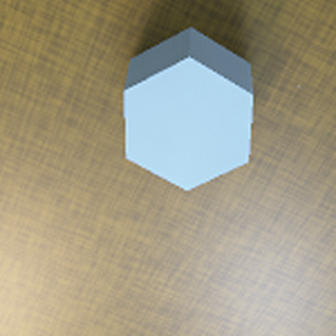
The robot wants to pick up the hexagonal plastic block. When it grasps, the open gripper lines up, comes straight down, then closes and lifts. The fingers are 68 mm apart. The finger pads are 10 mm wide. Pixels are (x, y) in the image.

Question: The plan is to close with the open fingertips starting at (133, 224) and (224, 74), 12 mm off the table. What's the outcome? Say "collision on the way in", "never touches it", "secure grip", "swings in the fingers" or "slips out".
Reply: collision on the way in
